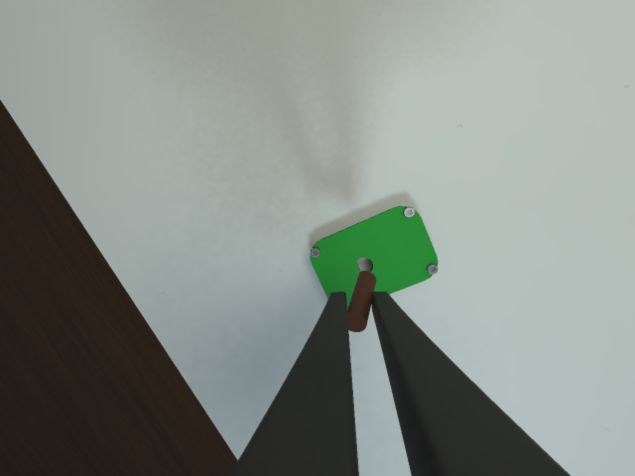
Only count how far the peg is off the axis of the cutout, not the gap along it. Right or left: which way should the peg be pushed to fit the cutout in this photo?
It should be pushed to the right.
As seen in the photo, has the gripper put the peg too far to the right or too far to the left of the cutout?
It has put it too far to the left.
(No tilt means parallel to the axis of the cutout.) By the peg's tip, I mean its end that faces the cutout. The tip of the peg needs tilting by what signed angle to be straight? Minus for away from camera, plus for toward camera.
-12°
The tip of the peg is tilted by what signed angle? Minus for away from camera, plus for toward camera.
+12°
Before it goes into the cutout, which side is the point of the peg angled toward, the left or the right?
It's angled toward the right.
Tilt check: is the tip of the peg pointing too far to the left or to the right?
right
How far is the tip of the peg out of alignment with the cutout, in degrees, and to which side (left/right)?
17 degrees, right
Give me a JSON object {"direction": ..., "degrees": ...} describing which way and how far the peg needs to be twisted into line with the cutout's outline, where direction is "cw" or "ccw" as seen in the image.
{"direction": "ccw", "degrees": 22}
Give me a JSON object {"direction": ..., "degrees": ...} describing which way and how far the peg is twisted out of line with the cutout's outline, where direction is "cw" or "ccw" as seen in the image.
{"direction": "cw", "degrees": 22}
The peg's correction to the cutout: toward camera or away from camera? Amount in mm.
Away from camera, 6 mm.
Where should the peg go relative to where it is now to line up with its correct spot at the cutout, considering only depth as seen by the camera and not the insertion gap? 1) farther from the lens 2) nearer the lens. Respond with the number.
1
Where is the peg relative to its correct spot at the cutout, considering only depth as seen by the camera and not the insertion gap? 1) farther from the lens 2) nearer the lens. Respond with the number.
2
